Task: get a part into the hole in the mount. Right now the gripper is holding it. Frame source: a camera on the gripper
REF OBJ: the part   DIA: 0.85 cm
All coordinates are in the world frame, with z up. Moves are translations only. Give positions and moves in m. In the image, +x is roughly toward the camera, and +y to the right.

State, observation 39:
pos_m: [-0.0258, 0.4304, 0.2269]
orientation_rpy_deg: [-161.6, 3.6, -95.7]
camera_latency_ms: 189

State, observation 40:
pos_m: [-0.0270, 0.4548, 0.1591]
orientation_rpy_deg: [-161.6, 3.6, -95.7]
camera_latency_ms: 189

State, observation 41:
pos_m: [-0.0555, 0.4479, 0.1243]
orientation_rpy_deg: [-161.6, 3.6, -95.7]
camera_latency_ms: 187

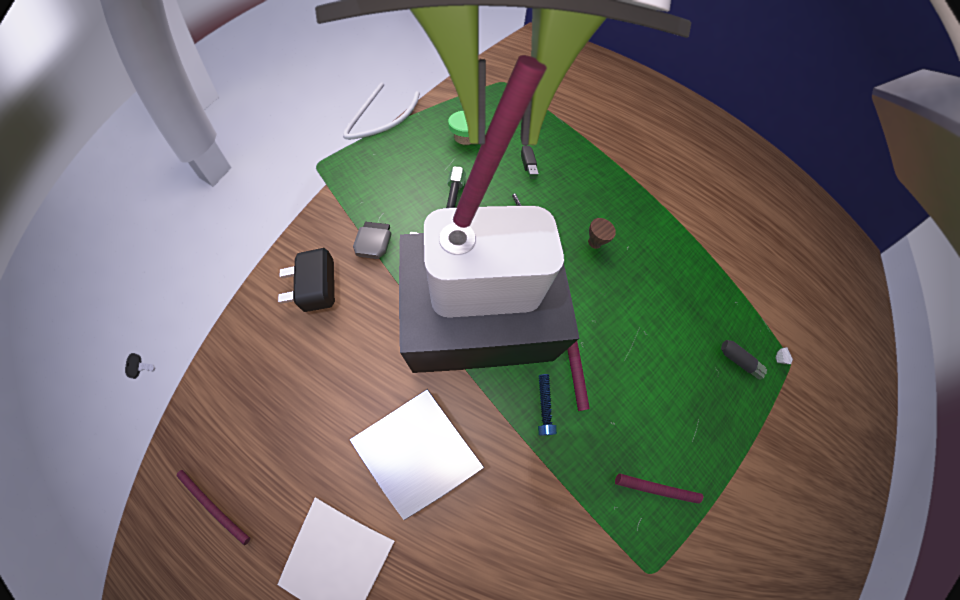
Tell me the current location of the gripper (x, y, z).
[-0.0555, 0.4479, 0.1243]

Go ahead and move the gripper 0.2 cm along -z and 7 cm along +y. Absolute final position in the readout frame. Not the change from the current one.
[-0.0555, 0.5179, 0.1223]
